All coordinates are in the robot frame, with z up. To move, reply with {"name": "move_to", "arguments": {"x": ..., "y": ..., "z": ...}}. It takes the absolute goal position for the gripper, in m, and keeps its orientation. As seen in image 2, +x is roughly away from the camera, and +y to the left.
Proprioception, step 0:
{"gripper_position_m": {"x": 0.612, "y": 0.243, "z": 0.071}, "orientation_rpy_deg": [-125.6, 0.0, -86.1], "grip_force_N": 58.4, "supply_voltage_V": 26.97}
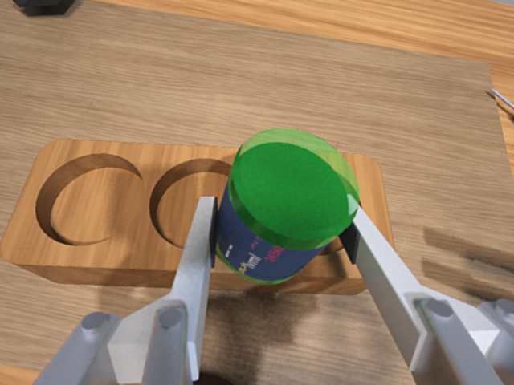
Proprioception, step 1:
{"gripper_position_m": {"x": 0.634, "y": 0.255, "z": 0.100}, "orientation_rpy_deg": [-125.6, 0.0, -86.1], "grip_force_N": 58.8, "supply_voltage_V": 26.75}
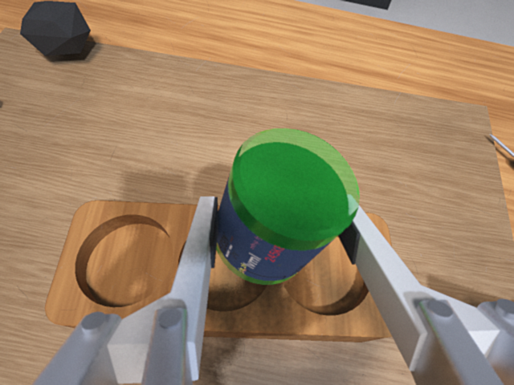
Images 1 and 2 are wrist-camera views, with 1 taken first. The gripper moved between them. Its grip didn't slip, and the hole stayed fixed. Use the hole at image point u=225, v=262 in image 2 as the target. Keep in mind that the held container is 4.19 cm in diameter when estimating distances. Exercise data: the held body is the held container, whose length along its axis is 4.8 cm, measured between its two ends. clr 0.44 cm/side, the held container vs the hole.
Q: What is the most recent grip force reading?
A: 58.8 N

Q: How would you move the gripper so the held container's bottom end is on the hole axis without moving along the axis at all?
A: {"name": "move_to", "arguments": {"x": 0.634, "y": 0.272, "z": 0.100}}

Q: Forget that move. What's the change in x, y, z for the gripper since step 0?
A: {"x": 0.022, "y": 0.012, "z": 0.029}
